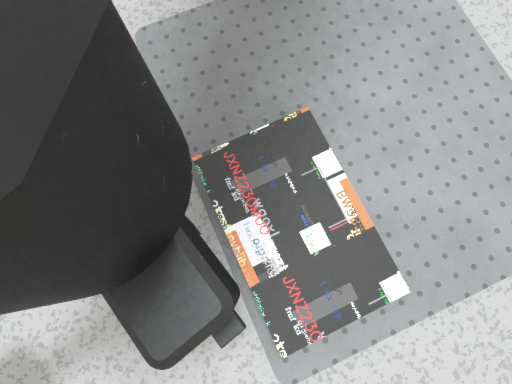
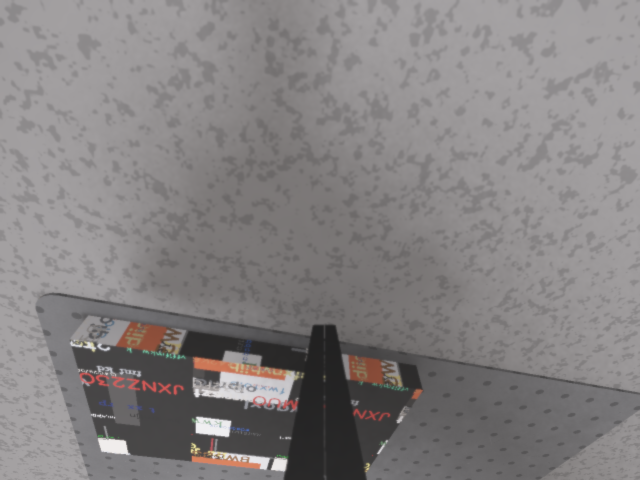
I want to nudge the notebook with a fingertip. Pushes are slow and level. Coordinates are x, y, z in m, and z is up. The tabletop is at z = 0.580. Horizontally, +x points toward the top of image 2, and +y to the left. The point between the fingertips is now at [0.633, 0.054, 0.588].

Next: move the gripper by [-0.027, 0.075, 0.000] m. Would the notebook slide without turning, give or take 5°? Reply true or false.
false
